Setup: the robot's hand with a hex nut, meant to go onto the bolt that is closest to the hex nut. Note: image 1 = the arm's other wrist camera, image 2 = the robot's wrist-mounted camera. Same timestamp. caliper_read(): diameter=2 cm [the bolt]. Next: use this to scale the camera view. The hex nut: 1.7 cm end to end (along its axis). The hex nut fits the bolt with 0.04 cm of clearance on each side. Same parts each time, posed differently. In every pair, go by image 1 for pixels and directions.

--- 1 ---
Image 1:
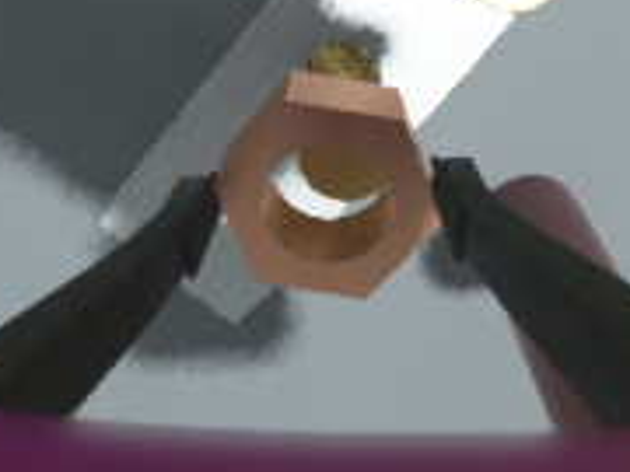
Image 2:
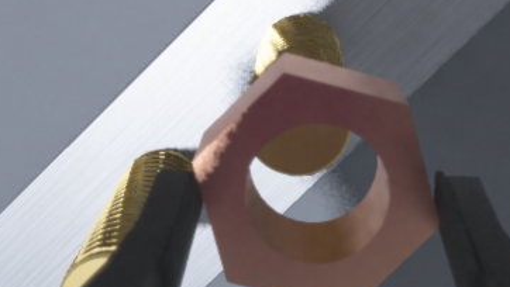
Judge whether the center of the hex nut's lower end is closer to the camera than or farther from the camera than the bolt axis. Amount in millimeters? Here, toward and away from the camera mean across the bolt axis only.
Closer, 2.4 mm
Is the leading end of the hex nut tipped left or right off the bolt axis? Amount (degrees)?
Right, 1°
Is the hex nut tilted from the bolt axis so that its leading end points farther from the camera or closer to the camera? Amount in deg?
Closer, 2°
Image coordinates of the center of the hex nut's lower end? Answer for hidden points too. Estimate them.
(330, 164)

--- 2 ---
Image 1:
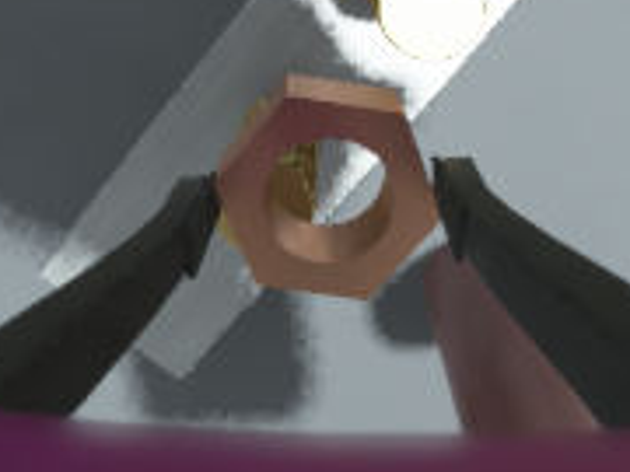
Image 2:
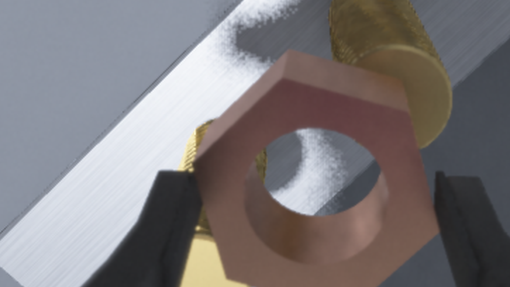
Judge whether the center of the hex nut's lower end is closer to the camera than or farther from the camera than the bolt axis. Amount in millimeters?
Closer, 10.6 mm
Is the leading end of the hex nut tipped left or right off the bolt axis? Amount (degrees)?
Left, 2°
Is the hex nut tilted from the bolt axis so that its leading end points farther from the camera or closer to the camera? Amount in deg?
Closer, 1°
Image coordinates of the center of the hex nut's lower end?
(326, 169)

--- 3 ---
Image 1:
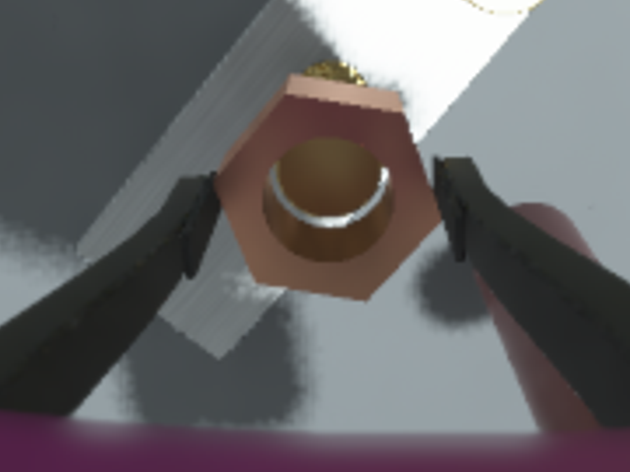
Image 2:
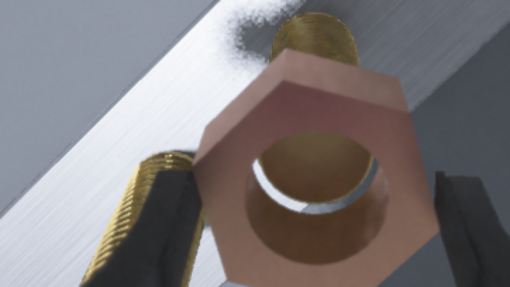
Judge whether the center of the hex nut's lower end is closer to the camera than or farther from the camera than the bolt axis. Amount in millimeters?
0.0 mm
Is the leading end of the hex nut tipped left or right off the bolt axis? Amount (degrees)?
0°
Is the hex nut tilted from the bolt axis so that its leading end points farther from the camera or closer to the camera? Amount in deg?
0°
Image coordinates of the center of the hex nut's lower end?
(328, 171)

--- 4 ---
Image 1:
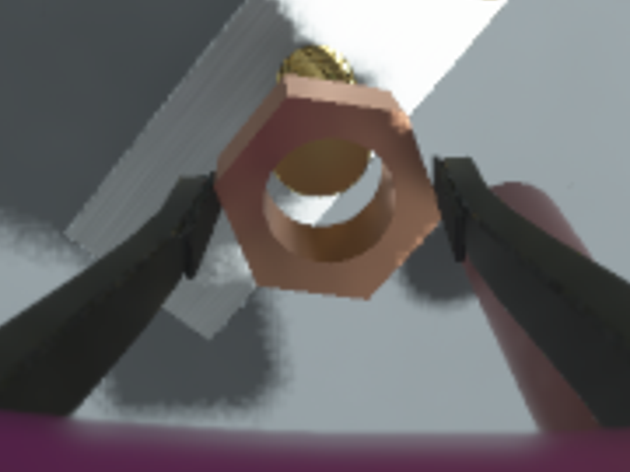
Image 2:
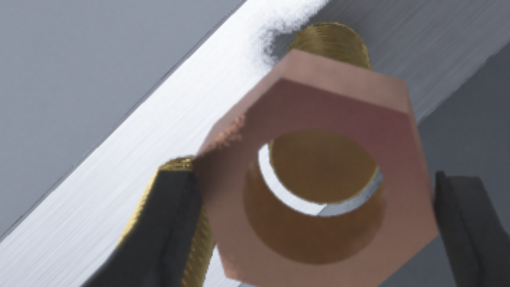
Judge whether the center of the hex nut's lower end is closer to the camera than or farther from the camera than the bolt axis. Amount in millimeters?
Farther, 2.0 mm
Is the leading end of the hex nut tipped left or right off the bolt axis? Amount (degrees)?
Left, 3°
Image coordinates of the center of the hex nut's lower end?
(322, 170)

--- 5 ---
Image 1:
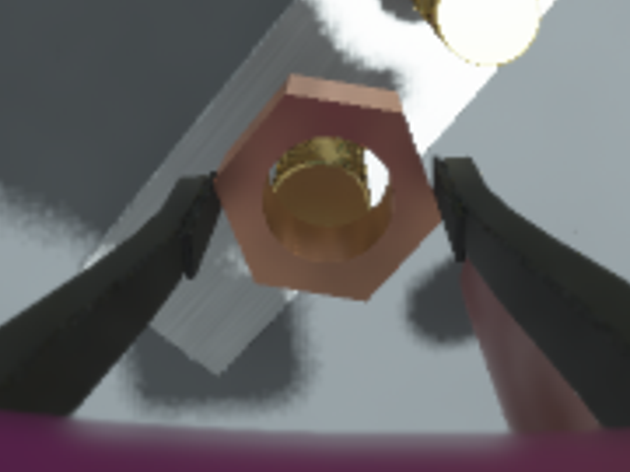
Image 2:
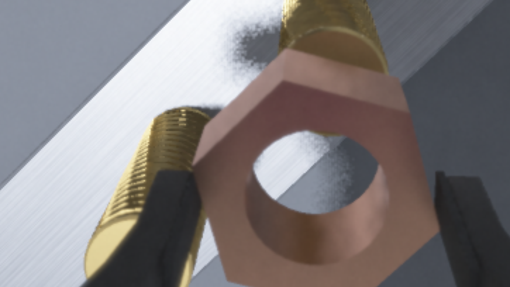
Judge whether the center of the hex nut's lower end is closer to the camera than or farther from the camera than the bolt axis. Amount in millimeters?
Closer, 10.1 mm
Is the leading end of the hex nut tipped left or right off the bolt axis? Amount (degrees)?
0°
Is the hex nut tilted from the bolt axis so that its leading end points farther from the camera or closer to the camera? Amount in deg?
Farther, 1°
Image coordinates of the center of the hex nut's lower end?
(328, 171)

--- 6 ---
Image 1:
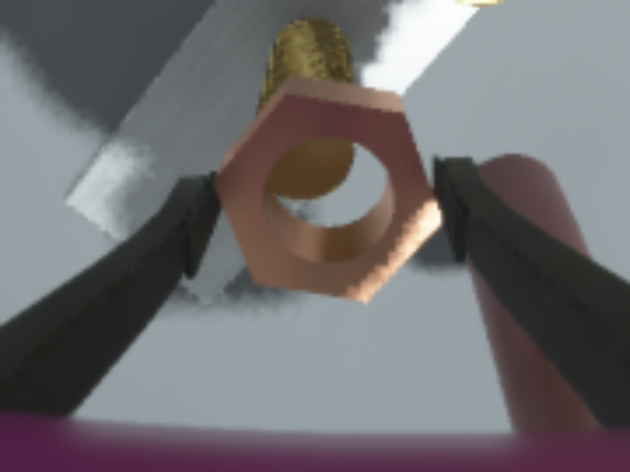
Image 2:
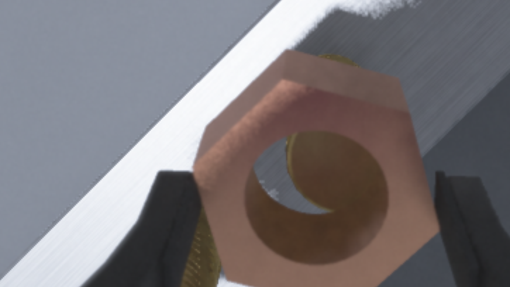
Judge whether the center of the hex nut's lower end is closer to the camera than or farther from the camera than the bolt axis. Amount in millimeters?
Farther, 0.9 mm
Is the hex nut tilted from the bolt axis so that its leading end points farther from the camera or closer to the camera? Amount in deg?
Farther, 8°
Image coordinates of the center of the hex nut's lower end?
(328, 171)
